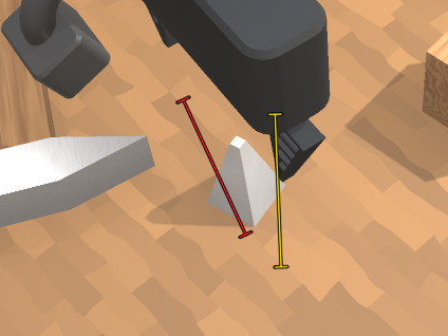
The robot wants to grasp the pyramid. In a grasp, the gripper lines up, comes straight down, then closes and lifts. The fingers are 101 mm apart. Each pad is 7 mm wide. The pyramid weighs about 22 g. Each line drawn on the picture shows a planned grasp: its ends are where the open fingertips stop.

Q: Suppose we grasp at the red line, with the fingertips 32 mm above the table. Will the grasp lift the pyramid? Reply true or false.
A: false
